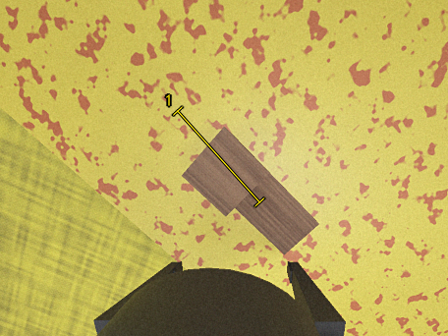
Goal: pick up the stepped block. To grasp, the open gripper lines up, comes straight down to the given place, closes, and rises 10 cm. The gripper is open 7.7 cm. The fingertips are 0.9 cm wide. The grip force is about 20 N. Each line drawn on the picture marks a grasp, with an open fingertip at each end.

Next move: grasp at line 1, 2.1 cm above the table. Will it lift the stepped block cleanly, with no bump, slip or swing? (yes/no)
yes
